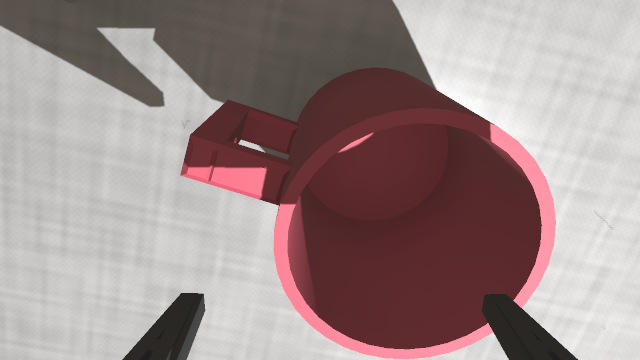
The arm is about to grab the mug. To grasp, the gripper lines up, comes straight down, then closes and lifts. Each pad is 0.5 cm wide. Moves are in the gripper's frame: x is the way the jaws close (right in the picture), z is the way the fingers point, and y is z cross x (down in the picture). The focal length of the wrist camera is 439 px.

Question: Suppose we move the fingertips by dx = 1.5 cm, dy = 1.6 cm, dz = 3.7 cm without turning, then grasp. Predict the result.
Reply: It slips out as the fingers close.

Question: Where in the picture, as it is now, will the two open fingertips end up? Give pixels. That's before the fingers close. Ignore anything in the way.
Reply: (276, 276) and (480, 277)

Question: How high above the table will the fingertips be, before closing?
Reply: 5.3 cm
